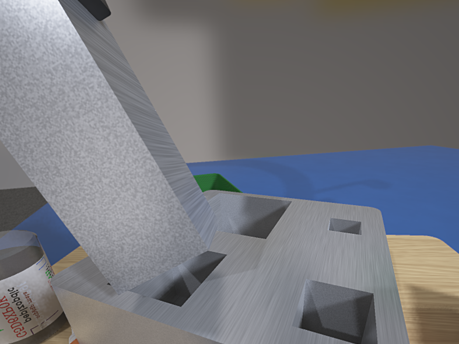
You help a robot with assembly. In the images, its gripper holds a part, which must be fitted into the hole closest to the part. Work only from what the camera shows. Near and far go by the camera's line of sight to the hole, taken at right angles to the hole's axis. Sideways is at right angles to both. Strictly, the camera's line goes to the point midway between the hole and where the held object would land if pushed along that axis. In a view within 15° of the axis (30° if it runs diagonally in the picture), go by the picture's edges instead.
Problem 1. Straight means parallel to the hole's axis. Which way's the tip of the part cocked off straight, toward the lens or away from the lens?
Toward

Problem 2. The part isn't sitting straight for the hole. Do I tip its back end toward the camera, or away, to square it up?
Toward

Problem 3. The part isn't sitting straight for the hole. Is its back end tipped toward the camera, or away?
Away

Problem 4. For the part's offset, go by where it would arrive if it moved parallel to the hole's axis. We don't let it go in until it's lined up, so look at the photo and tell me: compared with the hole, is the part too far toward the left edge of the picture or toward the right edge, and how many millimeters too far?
Toward the right edge, 3.5 mm

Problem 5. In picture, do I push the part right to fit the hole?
No

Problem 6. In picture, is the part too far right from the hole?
Yes

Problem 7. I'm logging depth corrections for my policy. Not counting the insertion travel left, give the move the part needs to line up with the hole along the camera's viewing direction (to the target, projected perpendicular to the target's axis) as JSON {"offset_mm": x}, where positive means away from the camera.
{"offset_mm": 7.1}

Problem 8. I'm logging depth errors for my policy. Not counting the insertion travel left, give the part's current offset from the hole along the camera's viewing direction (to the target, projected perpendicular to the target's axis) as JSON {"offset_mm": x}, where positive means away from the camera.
{"offset_mm": -7.1}

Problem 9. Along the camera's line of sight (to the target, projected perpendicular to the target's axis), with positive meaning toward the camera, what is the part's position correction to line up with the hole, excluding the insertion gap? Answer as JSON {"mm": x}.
{"mm": -7.1}

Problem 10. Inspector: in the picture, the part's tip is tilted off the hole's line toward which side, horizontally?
Right
